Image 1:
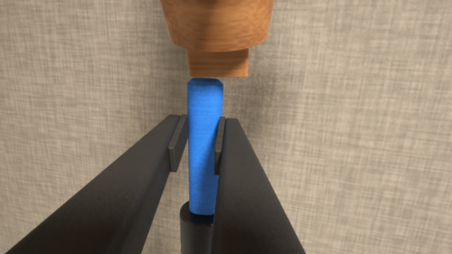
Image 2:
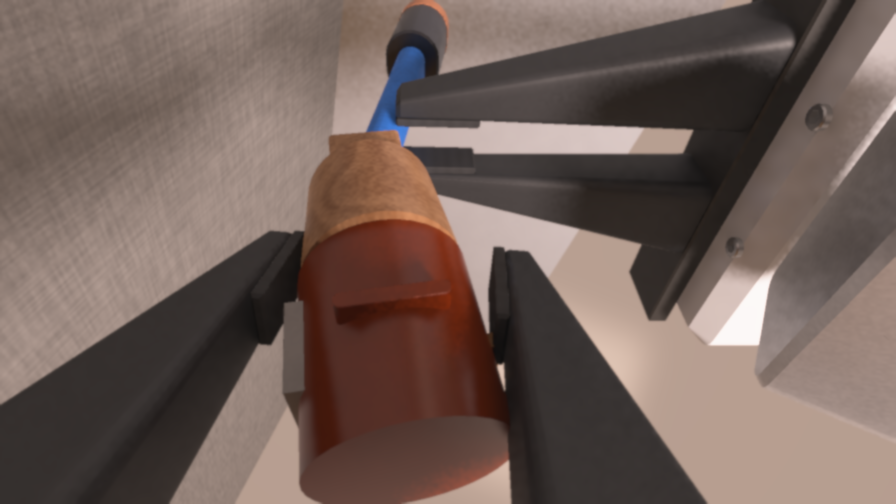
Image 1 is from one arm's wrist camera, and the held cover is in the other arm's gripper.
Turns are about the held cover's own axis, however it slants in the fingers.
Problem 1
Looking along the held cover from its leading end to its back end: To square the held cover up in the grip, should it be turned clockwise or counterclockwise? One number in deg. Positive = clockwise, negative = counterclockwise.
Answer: 1

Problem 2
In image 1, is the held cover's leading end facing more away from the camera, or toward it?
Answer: Away

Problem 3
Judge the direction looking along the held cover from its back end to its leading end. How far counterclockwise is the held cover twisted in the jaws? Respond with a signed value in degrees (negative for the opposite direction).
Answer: -1
